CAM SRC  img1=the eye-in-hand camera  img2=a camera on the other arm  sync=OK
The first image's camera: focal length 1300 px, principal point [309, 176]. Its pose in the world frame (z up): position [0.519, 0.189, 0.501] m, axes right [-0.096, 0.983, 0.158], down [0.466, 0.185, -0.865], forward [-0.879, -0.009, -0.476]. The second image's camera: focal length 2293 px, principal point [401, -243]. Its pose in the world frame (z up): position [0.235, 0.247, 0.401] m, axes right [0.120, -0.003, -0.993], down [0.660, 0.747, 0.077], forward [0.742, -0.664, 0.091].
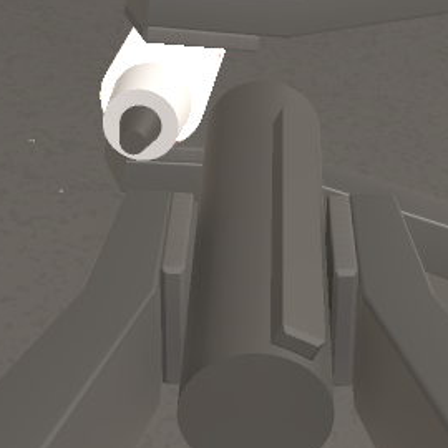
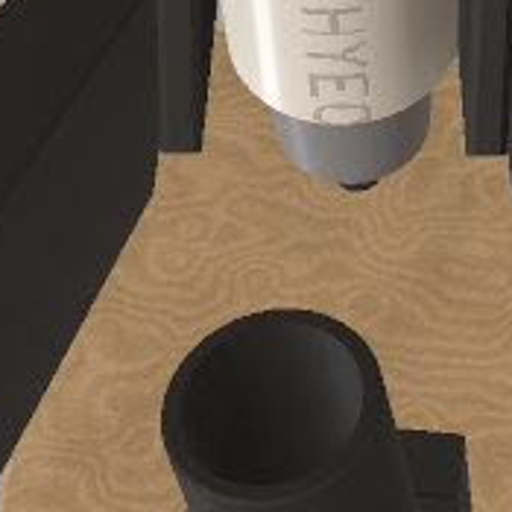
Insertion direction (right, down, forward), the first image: [0.05, -0.40, 0.91]
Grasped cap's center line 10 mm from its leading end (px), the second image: [298, 485]
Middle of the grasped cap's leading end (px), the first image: [263, 130]
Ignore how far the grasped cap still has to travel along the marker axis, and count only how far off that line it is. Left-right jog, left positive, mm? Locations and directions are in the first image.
15 mm
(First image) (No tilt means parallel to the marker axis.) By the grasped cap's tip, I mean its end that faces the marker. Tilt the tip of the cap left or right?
Right
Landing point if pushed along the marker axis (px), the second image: [269, 393]
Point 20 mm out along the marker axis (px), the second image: [371, 319]
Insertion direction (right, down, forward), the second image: [-0.04, -0.69, -0.72]
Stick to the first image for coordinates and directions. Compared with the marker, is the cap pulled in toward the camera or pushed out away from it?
Pulled in
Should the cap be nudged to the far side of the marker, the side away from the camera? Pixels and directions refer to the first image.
Yes
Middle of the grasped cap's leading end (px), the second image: [271, 401]
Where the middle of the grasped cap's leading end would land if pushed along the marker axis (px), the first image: [263, 127]
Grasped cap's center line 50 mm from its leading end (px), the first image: [256, 381]
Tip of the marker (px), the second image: [357, 170]
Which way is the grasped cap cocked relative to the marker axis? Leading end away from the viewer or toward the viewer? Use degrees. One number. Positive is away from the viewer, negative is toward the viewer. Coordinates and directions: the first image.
-5
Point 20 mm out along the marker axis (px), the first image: [102, 207]
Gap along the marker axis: 1 mm
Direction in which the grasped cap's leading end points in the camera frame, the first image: [-0.02, -0.51, 0.86]
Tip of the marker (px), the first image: [132, 142]
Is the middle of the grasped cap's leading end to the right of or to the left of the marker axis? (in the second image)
Left
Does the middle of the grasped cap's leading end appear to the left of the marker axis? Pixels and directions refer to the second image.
Yes
